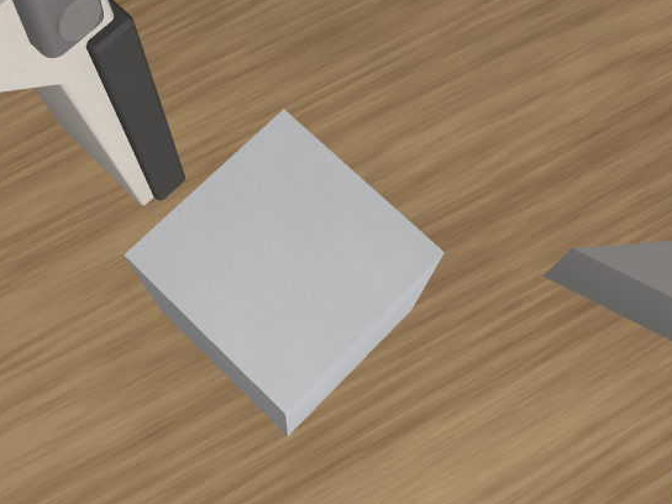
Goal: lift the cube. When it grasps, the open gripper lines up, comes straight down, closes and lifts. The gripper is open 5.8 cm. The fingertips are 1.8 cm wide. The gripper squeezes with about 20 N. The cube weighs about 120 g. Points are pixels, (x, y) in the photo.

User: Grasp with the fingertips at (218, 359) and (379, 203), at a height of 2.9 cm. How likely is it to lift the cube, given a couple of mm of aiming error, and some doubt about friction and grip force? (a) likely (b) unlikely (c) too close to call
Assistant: c
